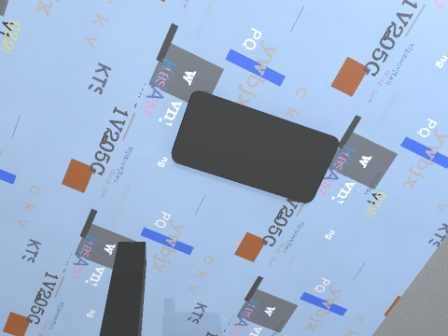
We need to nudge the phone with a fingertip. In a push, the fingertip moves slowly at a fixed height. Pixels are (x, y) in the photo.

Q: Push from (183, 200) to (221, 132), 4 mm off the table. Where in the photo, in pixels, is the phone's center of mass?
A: (254, 148)

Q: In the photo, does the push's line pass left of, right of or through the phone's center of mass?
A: Left of it

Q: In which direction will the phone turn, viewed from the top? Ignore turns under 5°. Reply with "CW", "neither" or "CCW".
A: CW
